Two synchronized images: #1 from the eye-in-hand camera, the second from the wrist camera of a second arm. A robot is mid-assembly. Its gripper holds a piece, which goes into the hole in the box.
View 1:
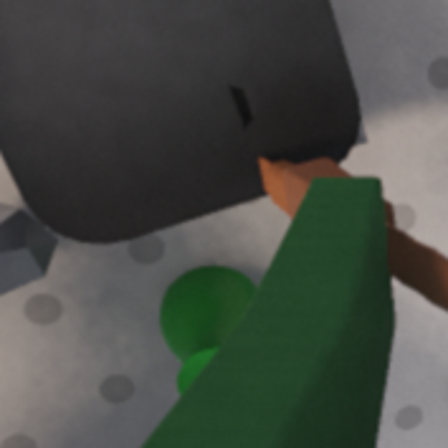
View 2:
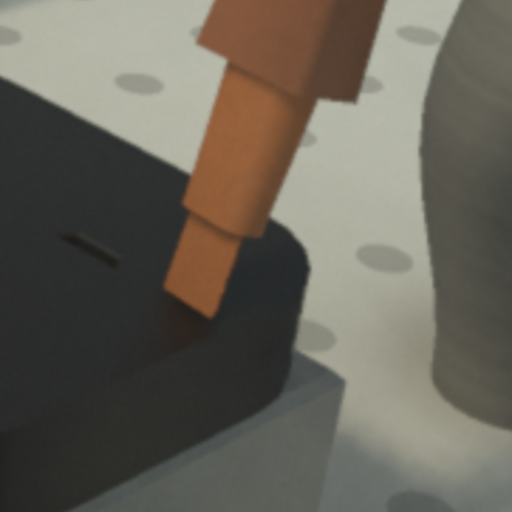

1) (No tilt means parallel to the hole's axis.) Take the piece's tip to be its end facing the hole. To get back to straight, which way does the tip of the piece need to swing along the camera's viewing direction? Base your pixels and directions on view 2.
Away from the camera

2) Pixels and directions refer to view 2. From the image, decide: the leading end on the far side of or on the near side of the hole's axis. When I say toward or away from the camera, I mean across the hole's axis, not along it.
near side

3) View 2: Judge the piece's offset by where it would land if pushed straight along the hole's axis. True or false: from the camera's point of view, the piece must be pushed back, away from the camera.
True

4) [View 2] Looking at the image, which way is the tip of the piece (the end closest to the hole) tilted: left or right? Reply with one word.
left

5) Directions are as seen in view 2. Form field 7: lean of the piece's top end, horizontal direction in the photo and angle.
Right, 10°

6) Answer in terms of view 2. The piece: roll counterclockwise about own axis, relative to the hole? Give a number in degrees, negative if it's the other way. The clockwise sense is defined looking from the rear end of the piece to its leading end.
-8
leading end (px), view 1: [265, 173]
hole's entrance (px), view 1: [243, 106]
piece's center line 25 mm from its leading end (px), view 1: [329, 212]
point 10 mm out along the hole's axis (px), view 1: [247, 123]
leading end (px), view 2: [191, 303]
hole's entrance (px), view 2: [92, 247]
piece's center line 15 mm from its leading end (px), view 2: [255, 127]
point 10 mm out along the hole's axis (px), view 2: [107, 139]
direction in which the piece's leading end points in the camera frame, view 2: [-0.29, 0.91, 0.29]
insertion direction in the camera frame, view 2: [-0.09, 0.87, 0.49]
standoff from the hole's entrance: 0.3 mm
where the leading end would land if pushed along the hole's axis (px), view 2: [190, 306]
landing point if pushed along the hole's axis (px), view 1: [264, 172]

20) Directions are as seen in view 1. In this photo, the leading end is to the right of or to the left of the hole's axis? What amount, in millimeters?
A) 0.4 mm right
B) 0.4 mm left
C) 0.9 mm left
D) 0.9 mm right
D

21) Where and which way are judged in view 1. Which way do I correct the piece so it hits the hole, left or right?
left
